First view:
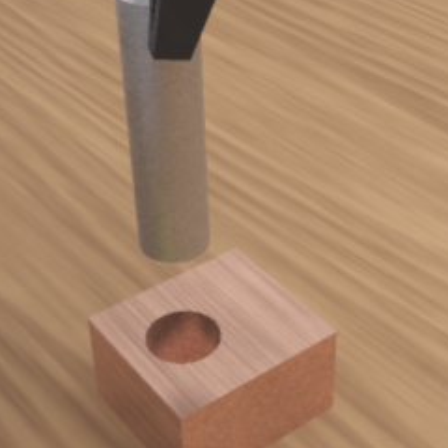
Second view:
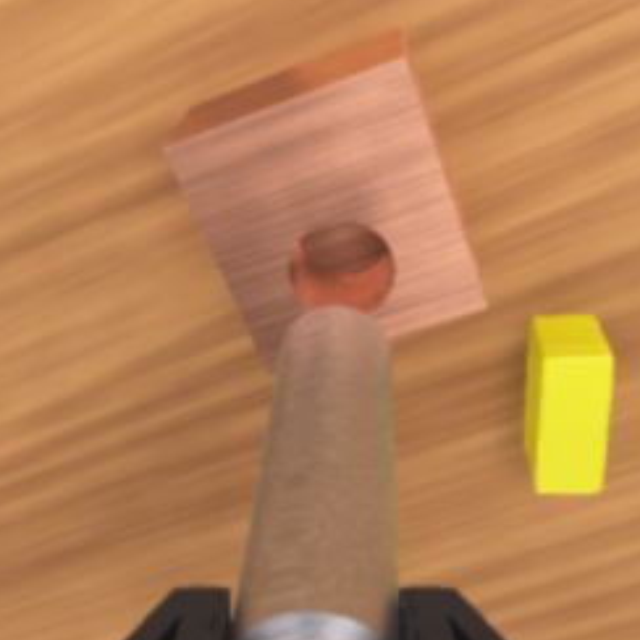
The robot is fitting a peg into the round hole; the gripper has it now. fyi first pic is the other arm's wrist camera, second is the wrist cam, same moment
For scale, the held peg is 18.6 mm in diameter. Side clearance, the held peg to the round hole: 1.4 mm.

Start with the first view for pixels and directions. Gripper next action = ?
It's lined up and straight, so push it straight in.
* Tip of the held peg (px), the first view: (175, 246)
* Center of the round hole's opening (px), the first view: (183, 336)
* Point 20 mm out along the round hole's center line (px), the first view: (179, 282)
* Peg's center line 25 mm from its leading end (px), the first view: (169, 166)
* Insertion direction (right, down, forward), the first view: [0.00, 0.80, 0.59]
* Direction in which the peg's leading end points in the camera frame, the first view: [0.00, 0.81, 0.59]
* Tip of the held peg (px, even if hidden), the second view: (336, 349)
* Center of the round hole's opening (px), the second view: (342, 271)
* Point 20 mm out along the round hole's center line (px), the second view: (338, 315)
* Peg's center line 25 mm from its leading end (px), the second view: (330, 430)
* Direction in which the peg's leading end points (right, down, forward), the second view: [0.06, -0.48, 0.87]
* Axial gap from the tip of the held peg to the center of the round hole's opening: 32 mm
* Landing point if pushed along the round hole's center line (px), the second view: (341, 272)
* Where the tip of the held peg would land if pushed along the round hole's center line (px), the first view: (181, 336)
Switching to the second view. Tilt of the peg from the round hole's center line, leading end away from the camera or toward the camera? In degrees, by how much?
0°
